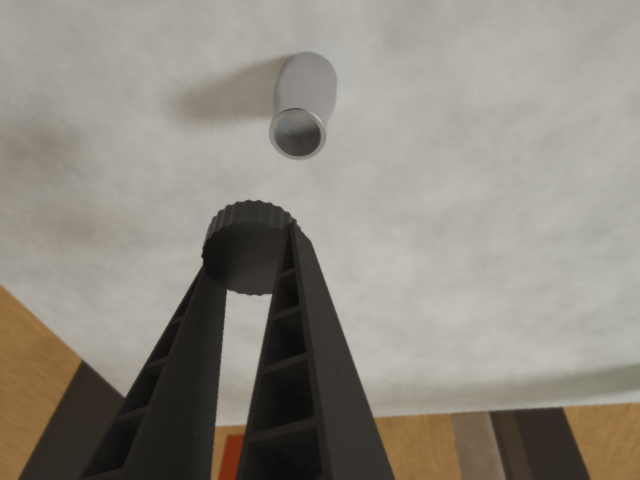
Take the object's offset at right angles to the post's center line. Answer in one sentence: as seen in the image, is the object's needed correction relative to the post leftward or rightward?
Its needed correction is rightward.
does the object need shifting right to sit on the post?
yes
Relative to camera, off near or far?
Far
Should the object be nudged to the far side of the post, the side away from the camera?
No
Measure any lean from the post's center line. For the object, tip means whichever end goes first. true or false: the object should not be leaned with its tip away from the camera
true
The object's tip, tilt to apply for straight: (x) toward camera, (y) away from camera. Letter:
x
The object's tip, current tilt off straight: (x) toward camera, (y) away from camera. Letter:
y
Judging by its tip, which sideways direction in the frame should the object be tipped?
Right
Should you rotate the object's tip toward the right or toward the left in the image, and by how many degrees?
Toward the right, 4°
